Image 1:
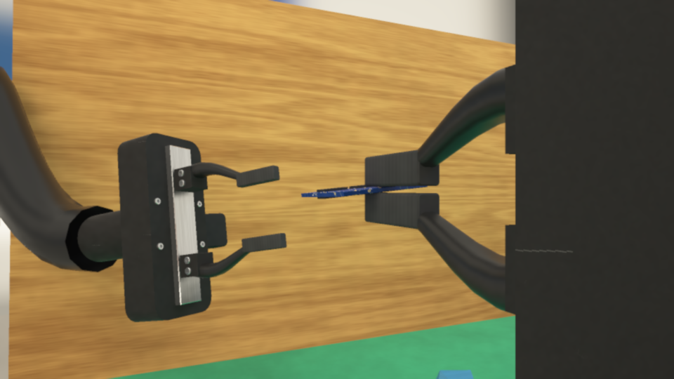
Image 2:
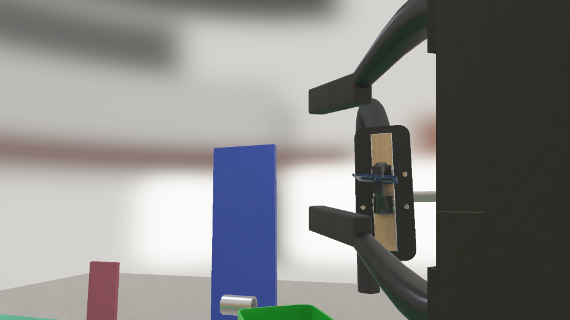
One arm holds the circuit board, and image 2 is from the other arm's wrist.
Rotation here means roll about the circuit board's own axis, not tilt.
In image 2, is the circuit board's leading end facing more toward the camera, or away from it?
Toward
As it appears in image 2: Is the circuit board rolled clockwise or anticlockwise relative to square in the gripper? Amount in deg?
Clockwise, 6 deg
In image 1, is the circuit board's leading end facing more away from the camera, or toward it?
Away
